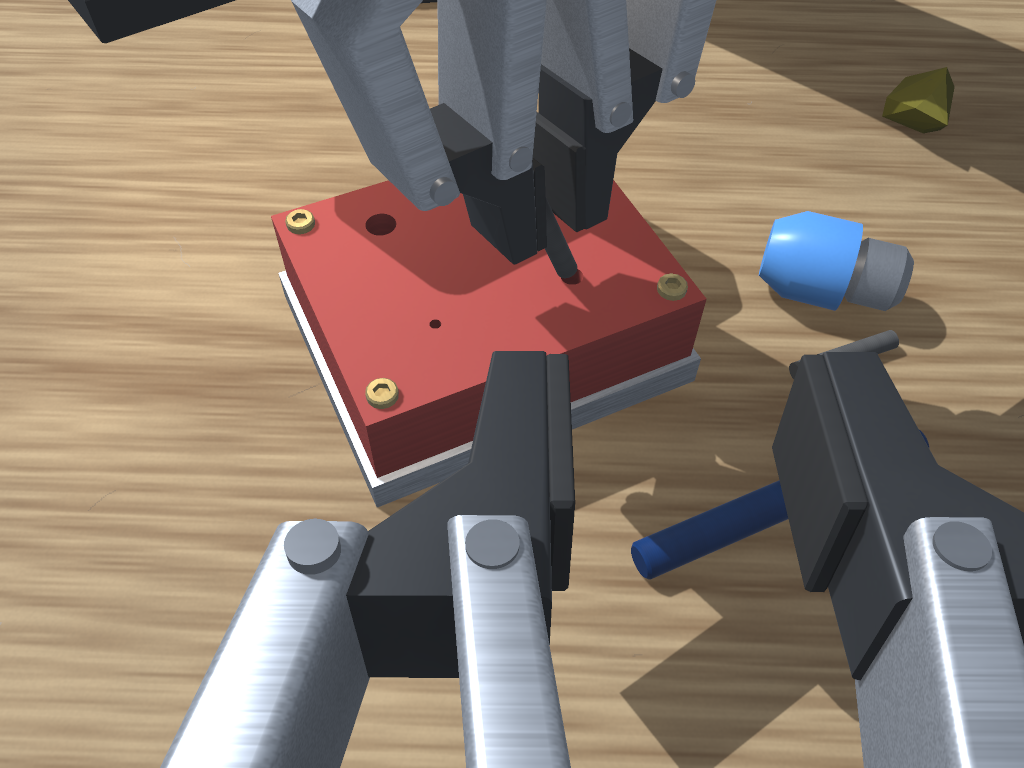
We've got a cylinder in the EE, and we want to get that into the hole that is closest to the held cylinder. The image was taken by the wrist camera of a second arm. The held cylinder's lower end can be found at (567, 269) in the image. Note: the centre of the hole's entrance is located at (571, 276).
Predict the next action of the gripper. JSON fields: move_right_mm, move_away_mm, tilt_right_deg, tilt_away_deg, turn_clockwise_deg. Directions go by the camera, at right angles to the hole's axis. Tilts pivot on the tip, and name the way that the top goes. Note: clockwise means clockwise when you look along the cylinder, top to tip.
{"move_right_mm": 1.2, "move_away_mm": 0.3, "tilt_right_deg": 19, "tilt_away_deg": 7, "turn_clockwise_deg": 0}
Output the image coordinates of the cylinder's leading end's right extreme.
(577, 268)
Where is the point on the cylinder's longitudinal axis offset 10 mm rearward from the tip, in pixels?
(553, 241)
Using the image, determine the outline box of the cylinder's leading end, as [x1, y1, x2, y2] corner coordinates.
[556, 260, 577, 278]
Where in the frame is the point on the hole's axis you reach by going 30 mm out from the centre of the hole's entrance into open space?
(581, 171)
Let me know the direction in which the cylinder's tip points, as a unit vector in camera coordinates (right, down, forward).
[0.33, 0.48, 0.81]
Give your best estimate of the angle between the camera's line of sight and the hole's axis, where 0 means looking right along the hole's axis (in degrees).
43
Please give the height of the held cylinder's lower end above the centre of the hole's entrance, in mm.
2
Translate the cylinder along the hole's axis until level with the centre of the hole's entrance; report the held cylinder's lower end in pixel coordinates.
(566, 276)
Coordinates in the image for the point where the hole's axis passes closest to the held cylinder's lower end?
(572, 268)
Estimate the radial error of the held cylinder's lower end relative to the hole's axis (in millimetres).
1
